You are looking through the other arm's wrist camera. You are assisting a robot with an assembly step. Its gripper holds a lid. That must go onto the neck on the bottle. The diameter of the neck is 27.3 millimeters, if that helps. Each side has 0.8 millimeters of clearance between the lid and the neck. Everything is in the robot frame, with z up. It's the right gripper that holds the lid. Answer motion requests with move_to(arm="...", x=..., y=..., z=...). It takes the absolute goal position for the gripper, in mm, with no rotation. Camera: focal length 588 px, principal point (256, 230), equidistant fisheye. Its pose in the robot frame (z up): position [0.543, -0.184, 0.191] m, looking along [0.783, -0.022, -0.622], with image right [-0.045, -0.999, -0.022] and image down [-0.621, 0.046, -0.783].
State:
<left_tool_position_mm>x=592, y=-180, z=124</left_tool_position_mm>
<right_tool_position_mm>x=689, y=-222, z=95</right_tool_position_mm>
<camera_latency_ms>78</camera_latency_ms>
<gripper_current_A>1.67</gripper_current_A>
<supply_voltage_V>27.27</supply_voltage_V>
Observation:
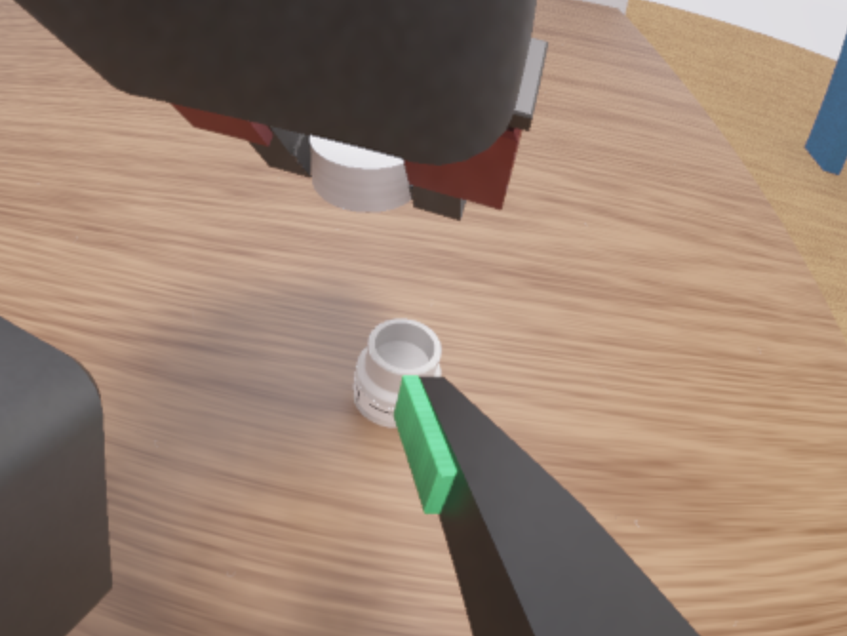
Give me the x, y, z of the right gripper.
x=689, y=-222, z=95

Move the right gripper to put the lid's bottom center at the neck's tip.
move_to(arm="right", x=677, y=-241, z=31)
